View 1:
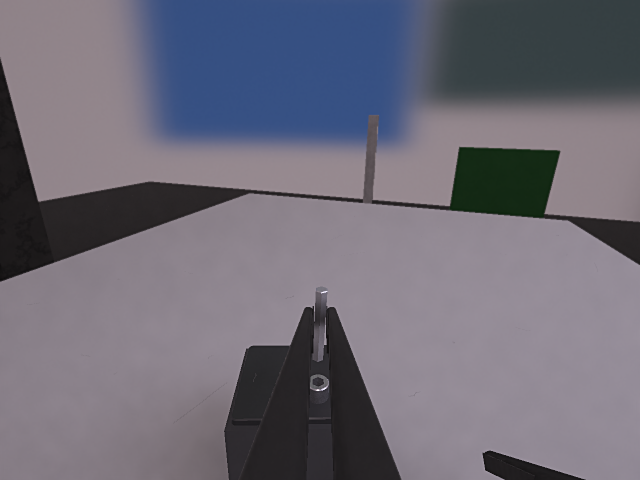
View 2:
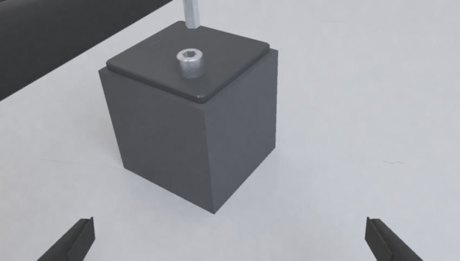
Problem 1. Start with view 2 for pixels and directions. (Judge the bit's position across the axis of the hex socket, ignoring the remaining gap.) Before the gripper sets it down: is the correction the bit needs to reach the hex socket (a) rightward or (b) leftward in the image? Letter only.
b
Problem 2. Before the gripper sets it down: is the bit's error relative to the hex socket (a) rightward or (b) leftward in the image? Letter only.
a
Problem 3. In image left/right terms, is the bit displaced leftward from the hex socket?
No
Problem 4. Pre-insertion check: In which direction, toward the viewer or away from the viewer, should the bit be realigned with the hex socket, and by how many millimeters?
Toward the viewer, 3.0 mm
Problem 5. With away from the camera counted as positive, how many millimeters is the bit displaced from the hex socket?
3.0 mm
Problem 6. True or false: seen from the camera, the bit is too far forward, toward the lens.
False
